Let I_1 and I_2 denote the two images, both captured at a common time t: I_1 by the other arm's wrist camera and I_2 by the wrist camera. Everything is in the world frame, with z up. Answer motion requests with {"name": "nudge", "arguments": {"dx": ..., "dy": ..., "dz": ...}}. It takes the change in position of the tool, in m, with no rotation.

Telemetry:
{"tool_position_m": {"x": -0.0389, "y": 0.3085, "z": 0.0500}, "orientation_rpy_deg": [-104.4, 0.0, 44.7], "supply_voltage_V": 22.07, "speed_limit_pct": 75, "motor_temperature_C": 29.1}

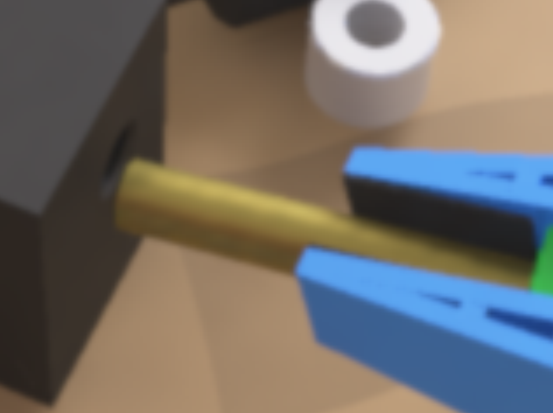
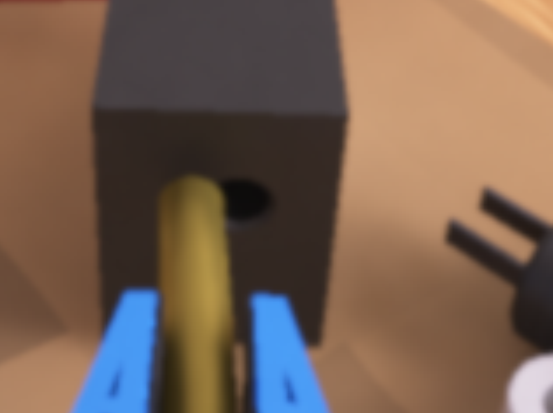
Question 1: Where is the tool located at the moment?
{"x": -0.0389, "y": 0.3085, "z": 0.0500}
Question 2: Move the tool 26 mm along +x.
{"name": "nudge", "arguments": {"dx": 0.0260, "dy": 0.0000, "dz": 0.0000}}
